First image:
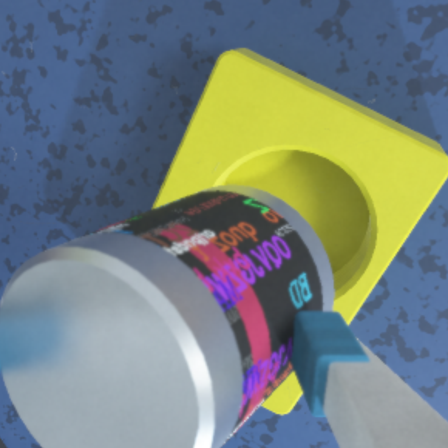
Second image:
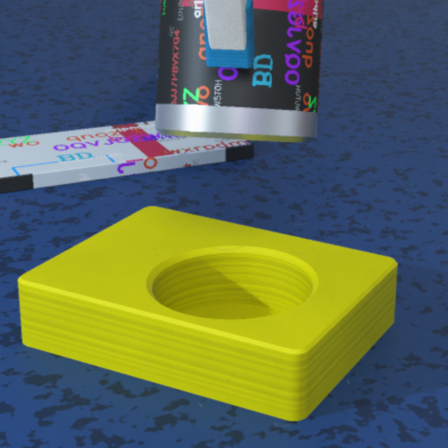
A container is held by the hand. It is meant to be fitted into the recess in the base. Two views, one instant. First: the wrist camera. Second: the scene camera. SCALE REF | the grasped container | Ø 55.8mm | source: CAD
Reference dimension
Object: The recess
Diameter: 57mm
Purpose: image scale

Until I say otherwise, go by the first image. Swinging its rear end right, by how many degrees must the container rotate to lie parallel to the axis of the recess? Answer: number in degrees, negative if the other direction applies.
17
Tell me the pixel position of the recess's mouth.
(285, 233)
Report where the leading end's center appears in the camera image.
(240, 281)
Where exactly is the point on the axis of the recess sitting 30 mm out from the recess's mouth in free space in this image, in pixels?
(276, 260)
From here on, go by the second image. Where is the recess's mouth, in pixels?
(233, 279)
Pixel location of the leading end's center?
(236, 138)
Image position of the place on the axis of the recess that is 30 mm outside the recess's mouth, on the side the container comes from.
(233, 201)
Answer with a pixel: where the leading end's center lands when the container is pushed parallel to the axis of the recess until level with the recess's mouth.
(236, 270)
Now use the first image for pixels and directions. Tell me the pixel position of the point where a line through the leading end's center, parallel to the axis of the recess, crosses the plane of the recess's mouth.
(262, 230)
